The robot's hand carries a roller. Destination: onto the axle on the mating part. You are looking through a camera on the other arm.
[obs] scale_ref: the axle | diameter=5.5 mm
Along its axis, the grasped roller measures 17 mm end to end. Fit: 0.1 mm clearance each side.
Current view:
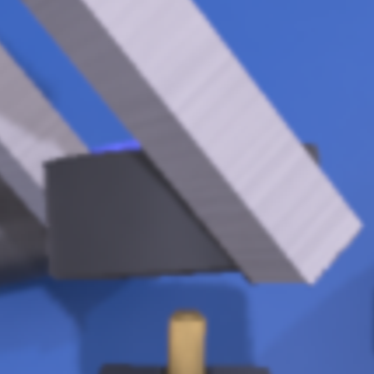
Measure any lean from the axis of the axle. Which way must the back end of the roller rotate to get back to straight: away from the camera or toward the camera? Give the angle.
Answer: Toward the camera, 8.3°
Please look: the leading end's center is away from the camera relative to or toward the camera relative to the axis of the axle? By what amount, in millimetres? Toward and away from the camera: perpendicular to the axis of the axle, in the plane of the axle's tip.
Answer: Hard to tell from this view: somewhere between 4.0 mm toward and 6.0 mm away. I'd look again from closer, or from another side.
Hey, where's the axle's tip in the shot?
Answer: (187, 311)
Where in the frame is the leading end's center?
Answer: (186, 270)
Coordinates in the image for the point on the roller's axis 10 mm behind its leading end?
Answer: (182, 202)
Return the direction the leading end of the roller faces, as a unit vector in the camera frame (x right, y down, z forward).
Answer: [0.06, 1.00, 0.03]
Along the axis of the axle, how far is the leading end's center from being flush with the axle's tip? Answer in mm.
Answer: 6.6 mm
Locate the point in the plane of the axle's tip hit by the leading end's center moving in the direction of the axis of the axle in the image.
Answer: (185, 313)
